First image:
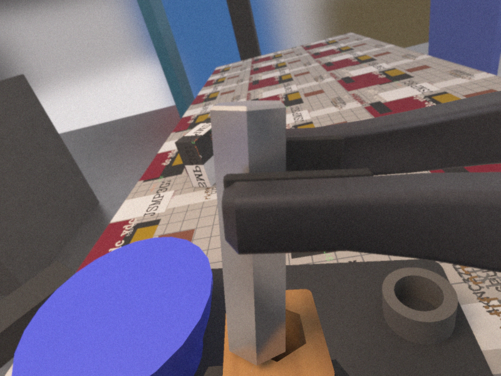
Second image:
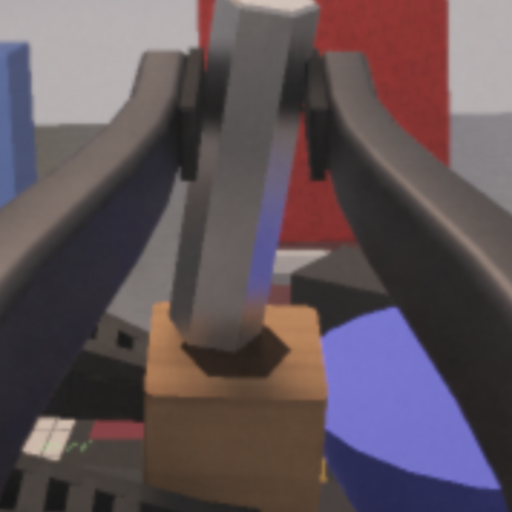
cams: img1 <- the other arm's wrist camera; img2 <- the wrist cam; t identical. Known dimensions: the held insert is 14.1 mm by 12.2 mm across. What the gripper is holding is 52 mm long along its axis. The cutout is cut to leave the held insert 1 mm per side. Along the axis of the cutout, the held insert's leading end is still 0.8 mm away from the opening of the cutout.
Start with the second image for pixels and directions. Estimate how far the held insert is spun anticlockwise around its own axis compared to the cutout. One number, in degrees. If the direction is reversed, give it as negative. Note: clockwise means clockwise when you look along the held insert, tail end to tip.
-4
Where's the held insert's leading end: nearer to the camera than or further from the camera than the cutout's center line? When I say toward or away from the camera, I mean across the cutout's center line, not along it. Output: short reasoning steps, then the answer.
The second image: tip at (214, 327), cutout at (235, 348)
The first image: tip at (257, 340), cutout at (273, 329)
Let g be the gap along the axis, d the offset away from the second image's camera, and s the offset to the right in the second image
s ≈ -3.3 mm
In the second image it looks 2.7 mm out along the axis: 0.83 g + 0.56 d + 0.01 s = 2.7
In the first image it looks -3.6 mm across the axis (right is positive): -1.0 d - 0.05 s = -3.6
Solving: g = 0.8 mm, d = 3.8 mm
So: further
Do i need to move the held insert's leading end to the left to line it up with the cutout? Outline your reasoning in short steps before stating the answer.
Tip at (214, 327), cutout at (235, 348)
Gap along the axis ≈ 0.8 mm
Pushed straight in, it lands at (214, 332)
Its miss has a component of 22.7 px to the left
Scale that way ≈ 6.81 px/mm
Offset = 22.7 / 6.81 = 3.3 mm
So: no
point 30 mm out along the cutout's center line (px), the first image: (271, 221)
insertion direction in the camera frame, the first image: [0.04, 0.90, 0.43]
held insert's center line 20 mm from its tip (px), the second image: (234, 207)
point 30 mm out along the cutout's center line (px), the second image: (247, 159)
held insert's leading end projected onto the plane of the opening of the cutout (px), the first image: (257, 342)
